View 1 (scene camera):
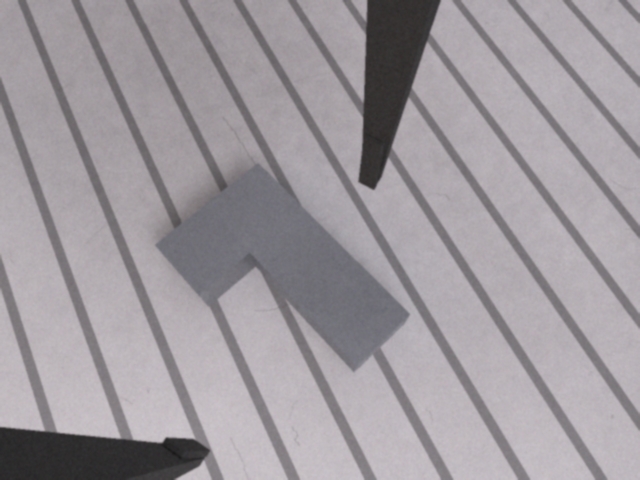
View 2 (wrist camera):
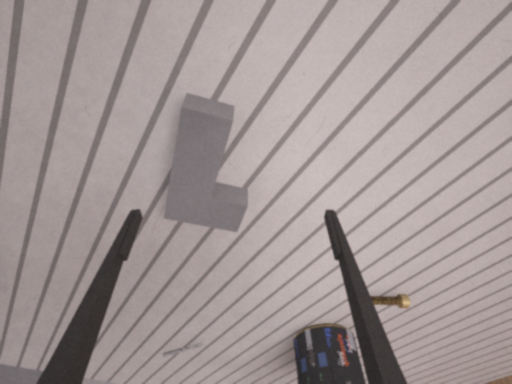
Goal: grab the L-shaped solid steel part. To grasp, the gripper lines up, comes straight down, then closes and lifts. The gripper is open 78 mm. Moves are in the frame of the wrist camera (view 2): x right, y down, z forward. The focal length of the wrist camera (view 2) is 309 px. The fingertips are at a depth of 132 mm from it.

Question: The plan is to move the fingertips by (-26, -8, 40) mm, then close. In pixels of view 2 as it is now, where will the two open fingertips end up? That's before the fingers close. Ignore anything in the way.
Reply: (122, 193) and (262, 193)

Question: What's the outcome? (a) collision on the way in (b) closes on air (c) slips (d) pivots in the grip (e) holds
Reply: b

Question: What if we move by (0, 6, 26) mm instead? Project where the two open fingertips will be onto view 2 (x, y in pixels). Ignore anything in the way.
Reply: (160, 221) and (313, 221)

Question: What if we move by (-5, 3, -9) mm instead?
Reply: (120, 221) and (316, 221)

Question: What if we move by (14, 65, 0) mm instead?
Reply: (175, 365) and (357, 363)
